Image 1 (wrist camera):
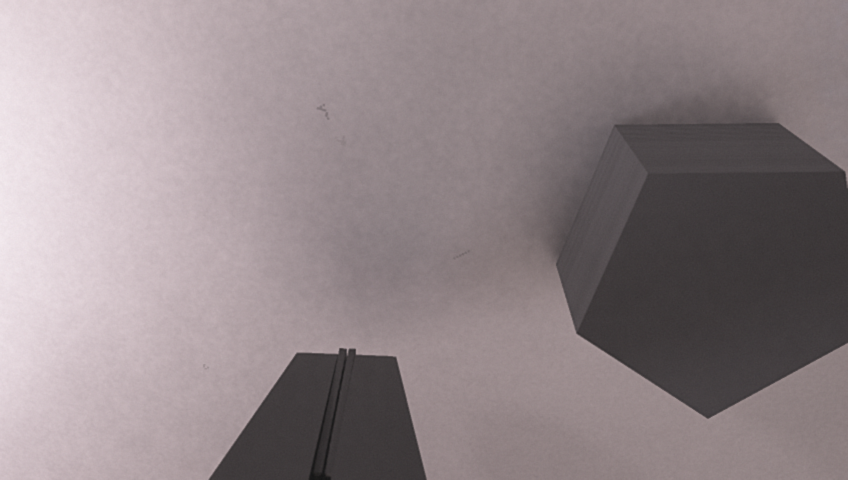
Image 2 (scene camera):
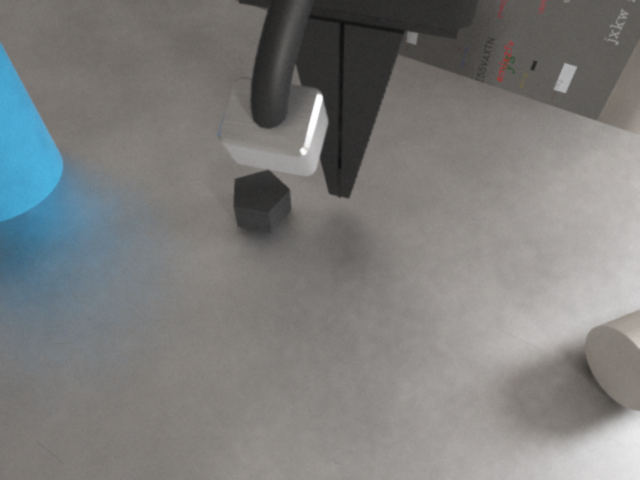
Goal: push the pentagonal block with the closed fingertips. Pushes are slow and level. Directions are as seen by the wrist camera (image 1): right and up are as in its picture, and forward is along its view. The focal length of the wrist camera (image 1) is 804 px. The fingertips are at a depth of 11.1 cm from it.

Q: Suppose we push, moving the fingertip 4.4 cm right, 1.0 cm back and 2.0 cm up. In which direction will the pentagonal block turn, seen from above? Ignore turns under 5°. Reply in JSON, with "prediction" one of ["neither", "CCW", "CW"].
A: {"prediction": "CW"}

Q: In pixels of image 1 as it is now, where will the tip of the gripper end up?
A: [693, 236]

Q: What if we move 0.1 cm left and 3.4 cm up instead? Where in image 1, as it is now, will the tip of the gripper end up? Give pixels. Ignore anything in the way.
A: [341, 130]

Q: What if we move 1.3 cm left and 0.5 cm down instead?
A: [250, 413]
